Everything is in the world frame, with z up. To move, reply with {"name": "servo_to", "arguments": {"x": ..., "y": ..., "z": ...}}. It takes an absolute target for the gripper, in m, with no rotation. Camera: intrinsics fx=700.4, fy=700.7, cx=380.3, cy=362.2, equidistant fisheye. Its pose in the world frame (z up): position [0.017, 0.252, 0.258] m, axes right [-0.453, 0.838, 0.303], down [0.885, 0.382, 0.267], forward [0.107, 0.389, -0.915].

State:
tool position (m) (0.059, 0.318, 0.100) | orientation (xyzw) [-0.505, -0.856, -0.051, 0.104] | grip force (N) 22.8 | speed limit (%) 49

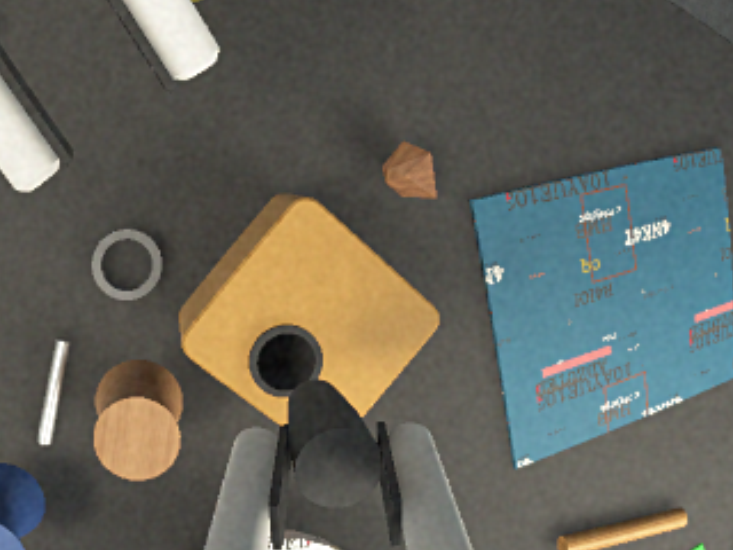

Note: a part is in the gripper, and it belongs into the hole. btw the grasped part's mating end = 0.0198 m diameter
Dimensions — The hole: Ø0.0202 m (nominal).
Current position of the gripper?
(0.059, 0.318, 0.100)

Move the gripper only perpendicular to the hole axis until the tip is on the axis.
{"name": "servo_to", "arguments": {"x": 0.059, "y": 0.318, "z": 0.100}}

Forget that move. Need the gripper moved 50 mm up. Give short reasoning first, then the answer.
Now at (0.059, 0.318, 0.100)
Move by (0.000, 0.000, 0.050)
x: 0.059 + 0.000 = 0.059
y: 0.318 + 0.000 = 0.318
z: 0.100 + 0.050 = 0.150
Final answer: {"name": "servo_to", "arguments": {"x": 0.059, "y": 0.318, "z": 0.150}}
